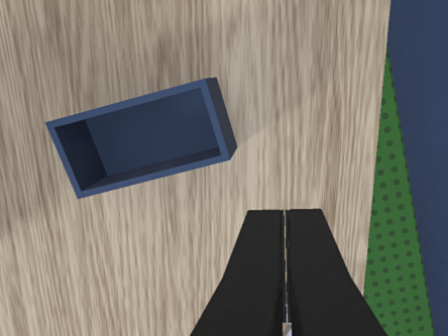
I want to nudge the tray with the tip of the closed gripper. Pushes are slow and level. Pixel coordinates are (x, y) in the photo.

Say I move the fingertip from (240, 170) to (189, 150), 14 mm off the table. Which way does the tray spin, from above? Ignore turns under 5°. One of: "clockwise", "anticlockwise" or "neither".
anticlockwise
